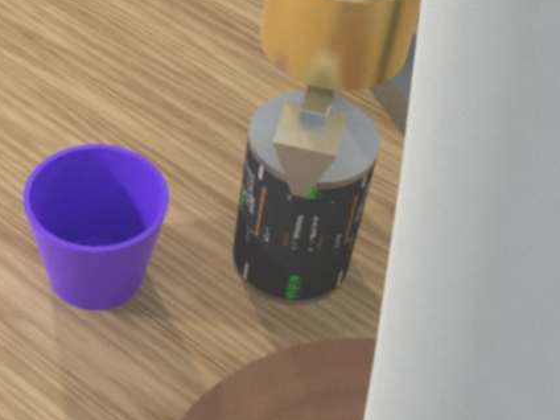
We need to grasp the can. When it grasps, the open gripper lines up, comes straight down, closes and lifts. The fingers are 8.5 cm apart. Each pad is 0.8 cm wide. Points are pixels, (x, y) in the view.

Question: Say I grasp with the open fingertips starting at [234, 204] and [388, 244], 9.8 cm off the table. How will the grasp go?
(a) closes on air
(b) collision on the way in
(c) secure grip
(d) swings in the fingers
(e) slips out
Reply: a
